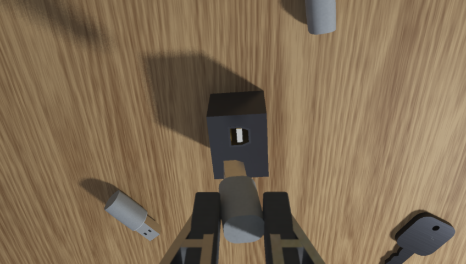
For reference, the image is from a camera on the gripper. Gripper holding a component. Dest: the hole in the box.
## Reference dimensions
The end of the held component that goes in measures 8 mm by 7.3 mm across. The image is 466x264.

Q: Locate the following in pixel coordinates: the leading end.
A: (233, 169)
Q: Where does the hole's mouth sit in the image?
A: (239, 136)
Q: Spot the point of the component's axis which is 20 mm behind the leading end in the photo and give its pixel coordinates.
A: (239, 203)
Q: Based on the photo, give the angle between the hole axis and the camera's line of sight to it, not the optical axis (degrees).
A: 31
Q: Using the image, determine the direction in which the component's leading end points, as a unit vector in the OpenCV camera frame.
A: [-0.09, -0.45, 0.89]
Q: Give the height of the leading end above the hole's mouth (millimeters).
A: 21.3
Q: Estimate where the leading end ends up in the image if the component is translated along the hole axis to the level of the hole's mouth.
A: (234, 138)
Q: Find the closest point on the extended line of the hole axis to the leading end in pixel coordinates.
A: (239, 166)
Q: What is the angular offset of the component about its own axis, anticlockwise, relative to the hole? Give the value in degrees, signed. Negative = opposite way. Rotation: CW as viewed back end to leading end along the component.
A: -3
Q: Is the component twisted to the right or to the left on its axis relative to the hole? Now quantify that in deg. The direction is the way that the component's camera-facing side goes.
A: 3 degrees right
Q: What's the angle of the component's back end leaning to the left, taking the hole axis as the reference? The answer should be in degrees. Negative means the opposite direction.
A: -6
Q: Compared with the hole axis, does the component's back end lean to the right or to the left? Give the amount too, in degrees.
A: 6 degrees right
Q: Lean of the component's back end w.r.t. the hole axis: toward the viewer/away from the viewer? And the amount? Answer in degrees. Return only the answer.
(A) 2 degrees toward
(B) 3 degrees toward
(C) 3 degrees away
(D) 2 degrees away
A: B
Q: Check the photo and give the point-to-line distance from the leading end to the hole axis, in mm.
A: 2.4
